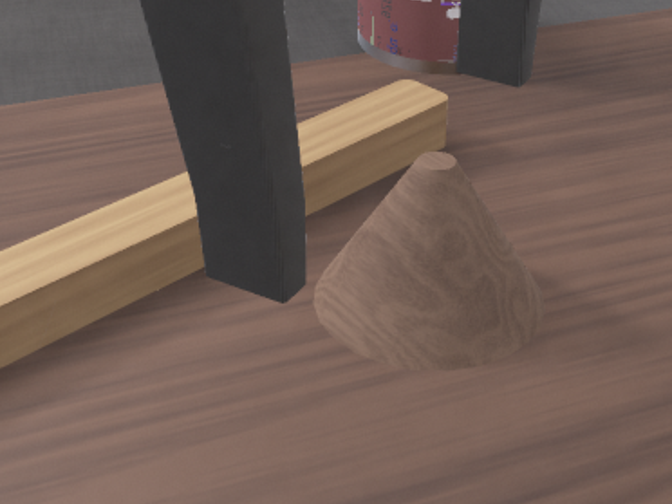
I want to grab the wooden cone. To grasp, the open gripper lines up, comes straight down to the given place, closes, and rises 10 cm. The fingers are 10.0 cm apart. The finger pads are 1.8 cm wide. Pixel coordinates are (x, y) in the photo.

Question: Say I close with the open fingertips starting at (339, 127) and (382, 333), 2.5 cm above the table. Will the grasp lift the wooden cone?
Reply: No
